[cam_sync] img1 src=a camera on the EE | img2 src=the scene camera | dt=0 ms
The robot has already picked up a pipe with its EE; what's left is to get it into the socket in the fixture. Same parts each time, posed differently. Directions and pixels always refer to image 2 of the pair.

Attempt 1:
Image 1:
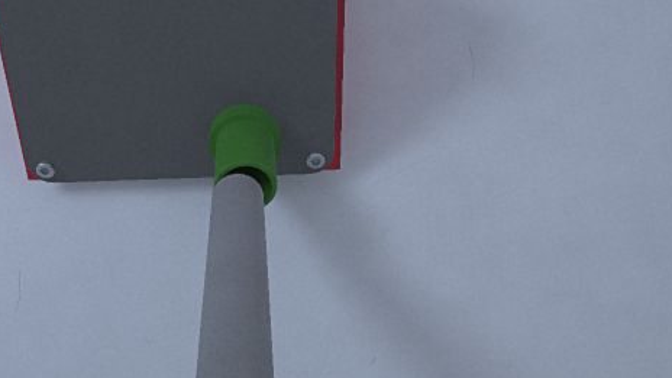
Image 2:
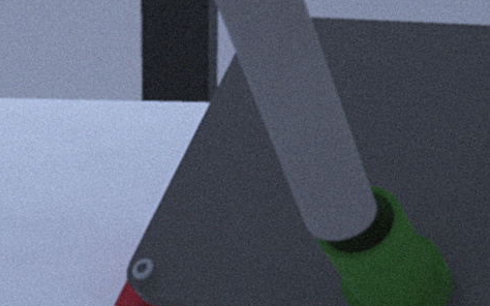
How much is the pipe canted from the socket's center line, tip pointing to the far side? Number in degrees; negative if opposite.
-8
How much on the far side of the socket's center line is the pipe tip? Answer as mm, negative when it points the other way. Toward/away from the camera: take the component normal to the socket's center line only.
1.1

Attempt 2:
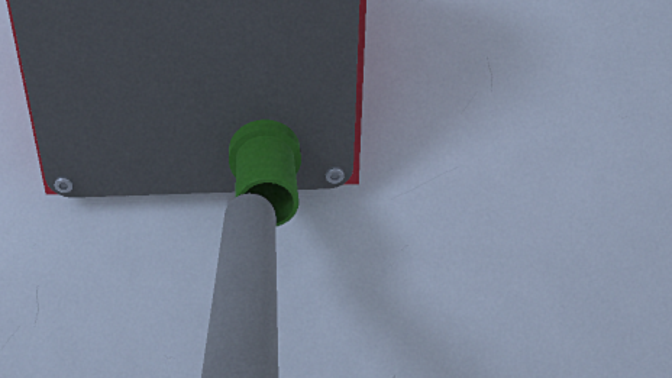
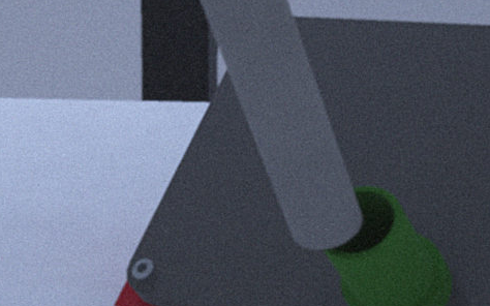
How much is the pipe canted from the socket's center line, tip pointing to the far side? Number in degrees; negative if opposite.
-11
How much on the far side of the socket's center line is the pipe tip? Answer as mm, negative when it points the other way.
1.6
